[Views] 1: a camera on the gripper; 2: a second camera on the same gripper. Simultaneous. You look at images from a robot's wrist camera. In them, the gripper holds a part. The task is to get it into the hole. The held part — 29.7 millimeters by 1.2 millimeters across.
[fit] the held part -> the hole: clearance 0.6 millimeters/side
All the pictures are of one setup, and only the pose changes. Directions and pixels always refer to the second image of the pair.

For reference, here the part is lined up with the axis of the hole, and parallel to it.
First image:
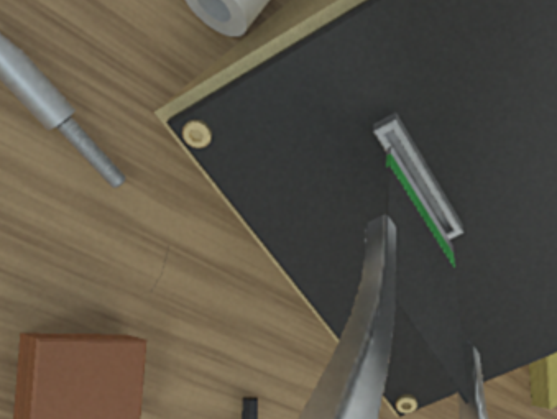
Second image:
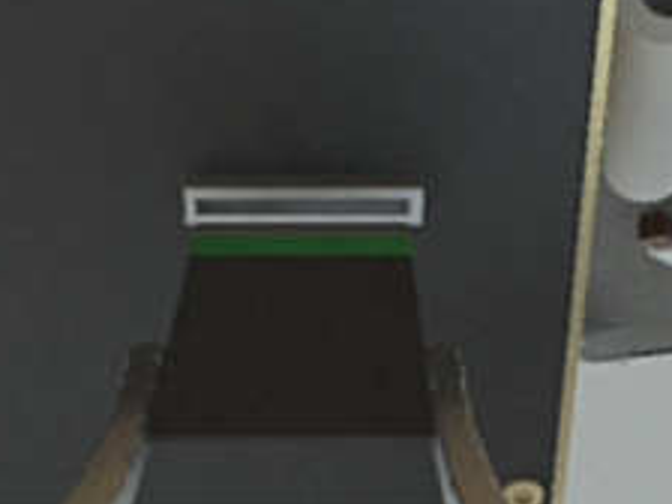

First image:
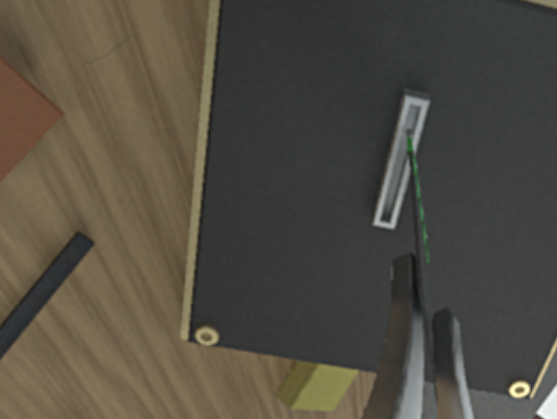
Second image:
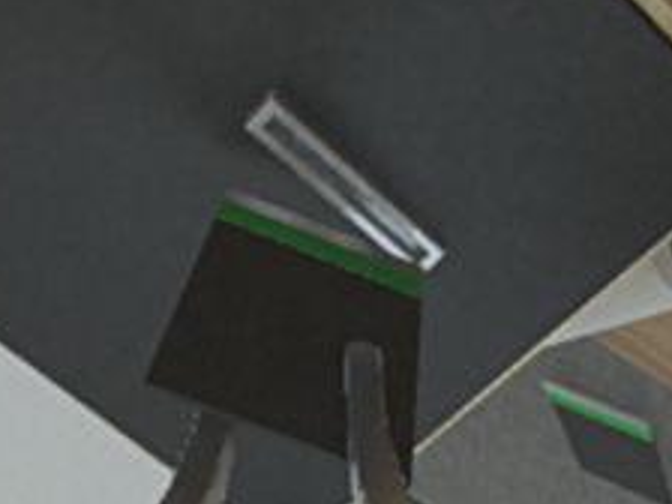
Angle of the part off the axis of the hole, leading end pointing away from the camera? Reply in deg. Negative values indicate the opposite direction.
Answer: +1.7

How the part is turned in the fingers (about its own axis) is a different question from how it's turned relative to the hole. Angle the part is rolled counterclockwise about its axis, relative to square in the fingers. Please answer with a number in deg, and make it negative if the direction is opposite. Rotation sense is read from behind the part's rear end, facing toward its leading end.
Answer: -21.8
